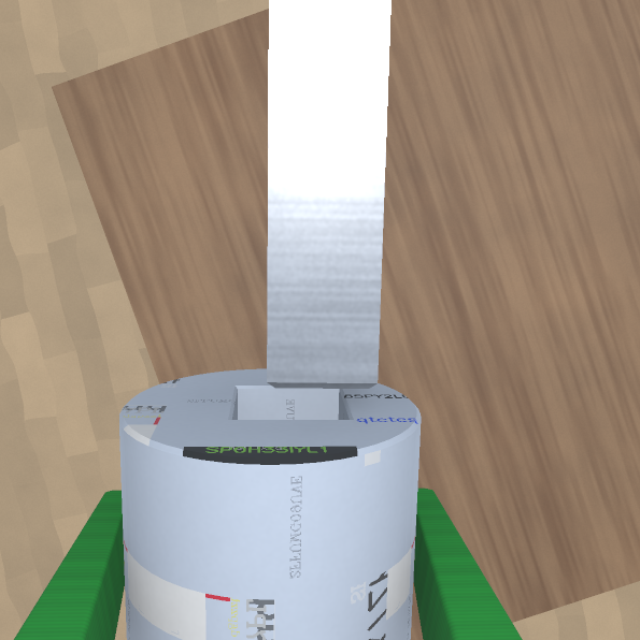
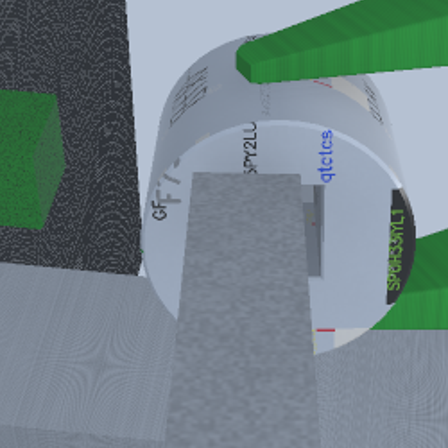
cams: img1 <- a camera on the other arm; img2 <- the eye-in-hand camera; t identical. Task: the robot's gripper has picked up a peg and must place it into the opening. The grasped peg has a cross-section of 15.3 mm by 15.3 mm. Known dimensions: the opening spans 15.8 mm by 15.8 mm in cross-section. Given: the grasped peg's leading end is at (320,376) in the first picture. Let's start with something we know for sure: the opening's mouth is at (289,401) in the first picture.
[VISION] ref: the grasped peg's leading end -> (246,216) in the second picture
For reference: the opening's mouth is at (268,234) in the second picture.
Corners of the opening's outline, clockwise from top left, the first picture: (237,386), (339,386), (350,418), (231,418)
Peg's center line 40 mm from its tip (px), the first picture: (325,96)
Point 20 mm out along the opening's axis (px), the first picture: (291,263)
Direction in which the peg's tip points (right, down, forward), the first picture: [-0.02, 0.98, 0.18]
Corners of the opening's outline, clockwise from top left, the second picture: (214,188), (321,187), (320,278), (218,279)
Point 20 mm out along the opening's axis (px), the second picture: (270,305)
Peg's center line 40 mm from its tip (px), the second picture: (243,378)
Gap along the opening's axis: 2.9 mm
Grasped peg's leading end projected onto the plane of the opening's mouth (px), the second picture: (246,207)
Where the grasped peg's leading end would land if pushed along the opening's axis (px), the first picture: (319,394)
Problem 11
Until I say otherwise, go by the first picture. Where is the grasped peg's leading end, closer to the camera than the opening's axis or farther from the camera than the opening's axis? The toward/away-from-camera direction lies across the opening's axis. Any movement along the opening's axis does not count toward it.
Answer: Farther
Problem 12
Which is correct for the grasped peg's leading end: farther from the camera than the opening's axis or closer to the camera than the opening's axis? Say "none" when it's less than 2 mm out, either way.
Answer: Farther
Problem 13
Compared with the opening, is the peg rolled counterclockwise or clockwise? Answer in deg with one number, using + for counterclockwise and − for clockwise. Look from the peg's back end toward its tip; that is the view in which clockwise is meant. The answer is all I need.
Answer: -2
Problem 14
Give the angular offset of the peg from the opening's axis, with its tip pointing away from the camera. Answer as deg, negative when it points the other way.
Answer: 0
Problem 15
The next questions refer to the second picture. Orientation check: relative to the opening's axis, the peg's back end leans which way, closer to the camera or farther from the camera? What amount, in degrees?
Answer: 0°
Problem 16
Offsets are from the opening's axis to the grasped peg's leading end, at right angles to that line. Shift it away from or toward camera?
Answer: Away
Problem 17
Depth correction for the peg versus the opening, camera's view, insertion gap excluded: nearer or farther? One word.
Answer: farther
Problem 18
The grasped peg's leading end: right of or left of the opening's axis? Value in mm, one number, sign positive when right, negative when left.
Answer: -3.4
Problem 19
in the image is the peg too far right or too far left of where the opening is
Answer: too far left
